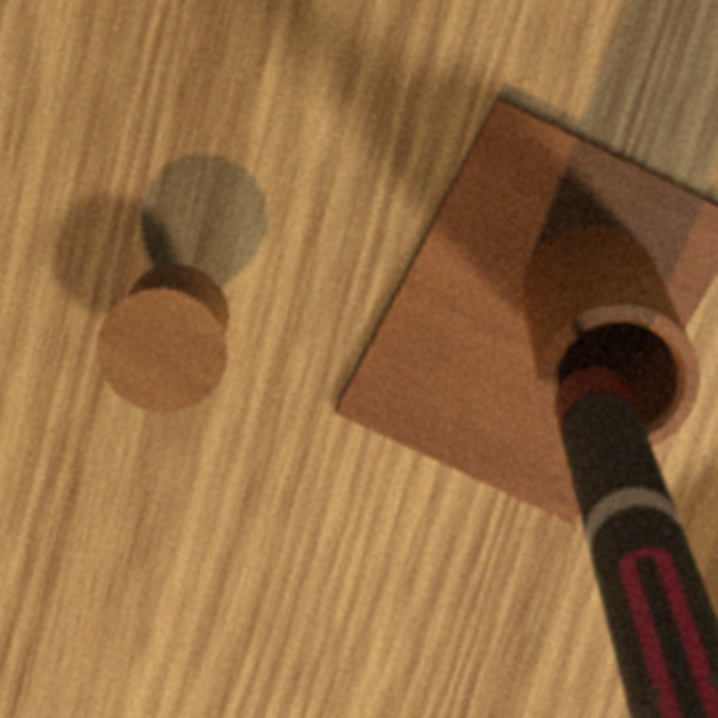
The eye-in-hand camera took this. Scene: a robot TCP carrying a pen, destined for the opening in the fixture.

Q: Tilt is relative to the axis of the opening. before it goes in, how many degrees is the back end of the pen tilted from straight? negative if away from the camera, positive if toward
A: +2°

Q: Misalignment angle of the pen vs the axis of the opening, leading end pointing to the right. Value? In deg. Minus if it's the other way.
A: -1

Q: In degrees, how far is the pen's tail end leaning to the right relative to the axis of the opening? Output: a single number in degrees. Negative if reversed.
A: 1
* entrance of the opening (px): (619, 380)
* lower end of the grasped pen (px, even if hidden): (592, 402)
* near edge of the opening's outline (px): (603, 325)
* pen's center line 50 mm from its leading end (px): (646, 575)
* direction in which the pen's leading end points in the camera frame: [0.03, -0.21, 0.98]
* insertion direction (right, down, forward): [0.04, -0.25, 0.97]
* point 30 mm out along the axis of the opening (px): (649, 478)
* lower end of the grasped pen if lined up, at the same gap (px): (625, 400)
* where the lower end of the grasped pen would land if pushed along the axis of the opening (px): (587, 382)
